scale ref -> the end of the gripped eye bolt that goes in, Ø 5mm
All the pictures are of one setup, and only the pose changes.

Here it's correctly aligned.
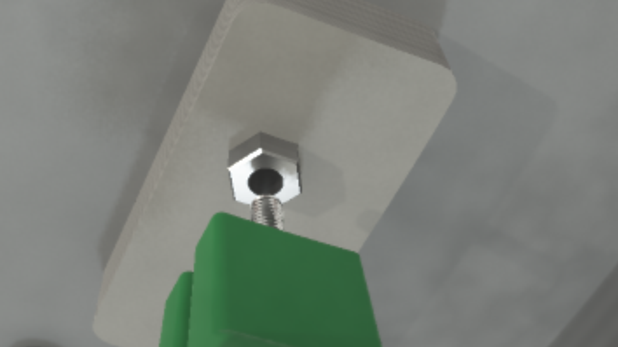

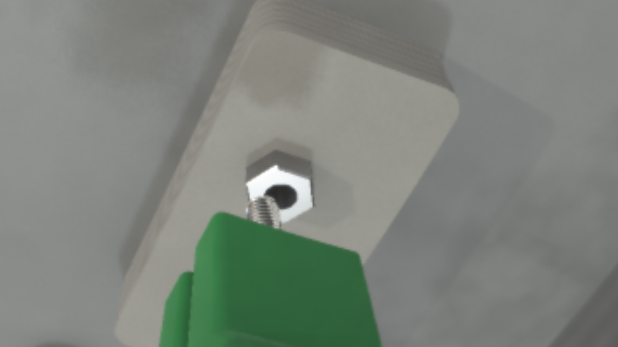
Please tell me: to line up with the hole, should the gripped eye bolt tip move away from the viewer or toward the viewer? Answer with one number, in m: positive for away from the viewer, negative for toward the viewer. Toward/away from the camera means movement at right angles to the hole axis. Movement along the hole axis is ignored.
0.0074

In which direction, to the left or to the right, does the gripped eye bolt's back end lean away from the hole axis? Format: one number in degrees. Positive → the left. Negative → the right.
-2

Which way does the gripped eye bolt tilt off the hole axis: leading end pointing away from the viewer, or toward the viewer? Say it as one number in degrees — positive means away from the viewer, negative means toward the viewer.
0

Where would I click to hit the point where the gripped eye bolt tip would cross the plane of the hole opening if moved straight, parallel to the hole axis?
[262, 162]

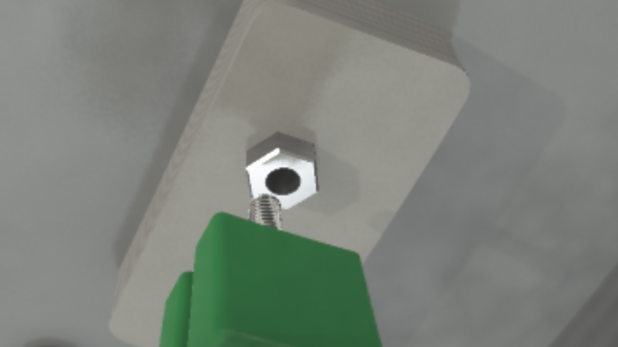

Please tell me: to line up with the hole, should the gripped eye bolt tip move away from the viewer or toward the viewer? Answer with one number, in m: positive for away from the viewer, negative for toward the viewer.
0.0015

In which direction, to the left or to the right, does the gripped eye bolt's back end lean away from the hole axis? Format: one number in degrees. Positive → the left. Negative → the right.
-1

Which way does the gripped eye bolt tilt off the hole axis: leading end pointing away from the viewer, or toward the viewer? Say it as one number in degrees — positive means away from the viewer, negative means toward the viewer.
-1

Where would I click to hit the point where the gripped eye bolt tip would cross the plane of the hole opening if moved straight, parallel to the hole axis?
[263, 175]

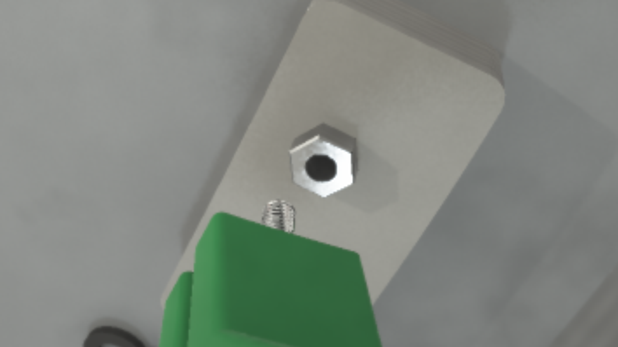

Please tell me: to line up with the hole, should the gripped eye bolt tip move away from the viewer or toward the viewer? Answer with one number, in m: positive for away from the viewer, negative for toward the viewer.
0.0016

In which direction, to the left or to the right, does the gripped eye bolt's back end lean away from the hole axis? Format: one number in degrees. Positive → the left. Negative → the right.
-8

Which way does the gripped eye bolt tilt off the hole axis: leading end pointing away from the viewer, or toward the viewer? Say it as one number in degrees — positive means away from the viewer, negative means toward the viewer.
-1

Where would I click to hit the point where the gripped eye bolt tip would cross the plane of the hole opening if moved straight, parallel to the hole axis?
[303, 153]

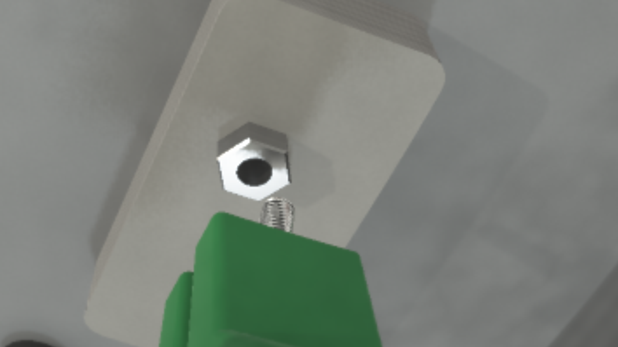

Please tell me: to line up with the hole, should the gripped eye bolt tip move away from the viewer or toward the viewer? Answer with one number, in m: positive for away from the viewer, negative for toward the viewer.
-0.0016

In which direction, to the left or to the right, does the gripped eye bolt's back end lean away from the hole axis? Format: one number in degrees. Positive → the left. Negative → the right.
6

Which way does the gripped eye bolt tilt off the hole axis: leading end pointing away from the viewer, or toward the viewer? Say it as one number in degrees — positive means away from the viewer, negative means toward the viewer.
2

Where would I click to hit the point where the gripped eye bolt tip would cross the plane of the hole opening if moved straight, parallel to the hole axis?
[276, 179]

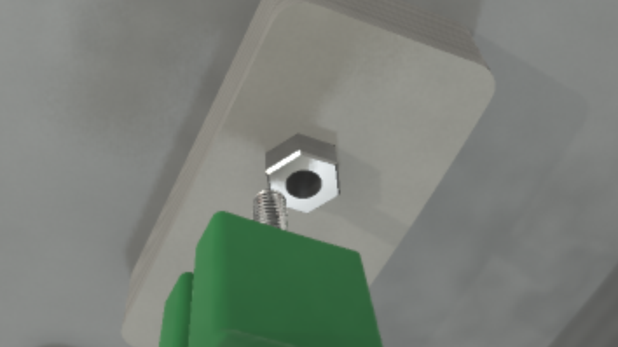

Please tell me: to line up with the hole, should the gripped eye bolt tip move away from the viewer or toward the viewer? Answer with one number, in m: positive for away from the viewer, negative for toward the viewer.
0.0008

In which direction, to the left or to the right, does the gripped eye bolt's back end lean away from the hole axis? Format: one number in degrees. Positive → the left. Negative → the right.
2

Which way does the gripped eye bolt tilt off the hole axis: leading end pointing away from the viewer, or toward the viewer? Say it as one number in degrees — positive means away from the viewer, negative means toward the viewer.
-3

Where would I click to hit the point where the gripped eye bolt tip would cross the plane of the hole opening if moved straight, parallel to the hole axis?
[269, 182]
